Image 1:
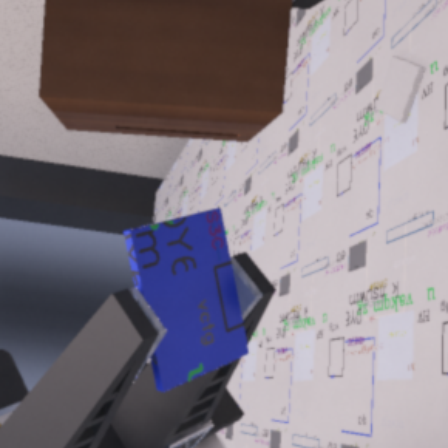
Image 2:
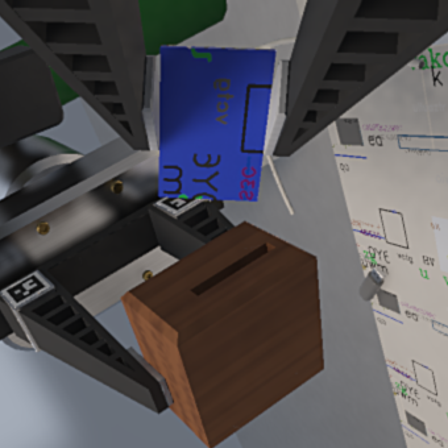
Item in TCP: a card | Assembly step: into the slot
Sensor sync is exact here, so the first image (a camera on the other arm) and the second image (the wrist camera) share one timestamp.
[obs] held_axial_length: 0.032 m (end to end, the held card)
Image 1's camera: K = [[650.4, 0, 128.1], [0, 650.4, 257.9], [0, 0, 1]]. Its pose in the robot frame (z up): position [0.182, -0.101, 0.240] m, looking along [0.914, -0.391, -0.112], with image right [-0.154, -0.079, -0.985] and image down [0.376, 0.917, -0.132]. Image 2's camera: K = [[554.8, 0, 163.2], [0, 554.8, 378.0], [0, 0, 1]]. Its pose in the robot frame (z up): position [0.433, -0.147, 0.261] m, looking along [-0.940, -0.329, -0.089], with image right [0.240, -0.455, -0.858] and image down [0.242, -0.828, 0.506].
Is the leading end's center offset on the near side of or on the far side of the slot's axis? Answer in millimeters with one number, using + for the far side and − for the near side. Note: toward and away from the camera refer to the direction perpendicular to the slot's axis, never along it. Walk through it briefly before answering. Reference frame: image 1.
Image 1: leading end at [174, 218], slot at [177, 131]
Image 2: leading end at [207, 197], slot at [233, 268]
Let g be the gap along the axis, d the offset away from image 1's camera, and s the offset to the right in image 1
s ≈ 0.7 mm
In image 1 it looks 17.1 mm out along the axis: 0.99 g + 0.15 d = 17.1
In image 2 it looks 18.0 mm out along the axis: 0.82 g - 0.48 d + 0.32 s = 18.0
Solving: g = 18.2 mm, d = -6.0 mm
=> -6.0

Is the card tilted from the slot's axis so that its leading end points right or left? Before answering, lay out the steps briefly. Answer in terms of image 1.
Leading end at [174, 218]
30 mm back along its center line: [203, 362]
If it were straight, that would be at [163, 366]
The difference has a component of 39.9 px right
At about 4.94 px/mm, that's 39.9 / 4.94 = 8.1 mm
Its rear end leans asin(8.1 / 30) = 16° that way, so its leading end points left
=> Left

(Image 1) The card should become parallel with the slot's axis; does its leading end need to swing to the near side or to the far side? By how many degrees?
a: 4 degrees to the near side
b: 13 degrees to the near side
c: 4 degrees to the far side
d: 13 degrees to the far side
c

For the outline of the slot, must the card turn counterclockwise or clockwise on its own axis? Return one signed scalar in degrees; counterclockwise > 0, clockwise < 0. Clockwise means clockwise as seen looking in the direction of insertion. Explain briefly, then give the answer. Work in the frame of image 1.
Across its leading end, its midline runs from [126, 230] to [217, 207]
Matched to the slot, that would run from [115, 230] to [233, 206]
So it's rolled about 37° clockwise
=> 37
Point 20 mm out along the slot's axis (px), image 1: [170, 227]
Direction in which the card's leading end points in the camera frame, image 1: [-0.20, -0.97, -0.10]
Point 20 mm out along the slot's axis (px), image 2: [219, 199]
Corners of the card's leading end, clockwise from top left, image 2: [159, 193], [256, 198], [257, 202], [158, 197]
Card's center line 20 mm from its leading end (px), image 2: [213, 110]
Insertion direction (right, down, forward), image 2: [0.25, 0.67, 0.70]
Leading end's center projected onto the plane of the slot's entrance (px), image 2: [220, 258]
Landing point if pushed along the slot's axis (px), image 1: [181, 127]

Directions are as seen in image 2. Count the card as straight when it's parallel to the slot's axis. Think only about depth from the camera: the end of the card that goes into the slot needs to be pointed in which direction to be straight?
Away from the camera

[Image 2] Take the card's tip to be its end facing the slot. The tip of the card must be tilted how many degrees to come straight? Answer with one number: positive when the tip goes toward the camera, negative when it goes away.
-5°

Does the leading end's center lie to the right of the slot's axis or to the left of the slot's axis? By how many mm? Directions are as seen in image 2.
2.7 mm left

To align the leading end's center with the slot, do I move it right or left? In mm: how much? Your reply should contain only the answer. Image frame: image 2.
2.7 mm right
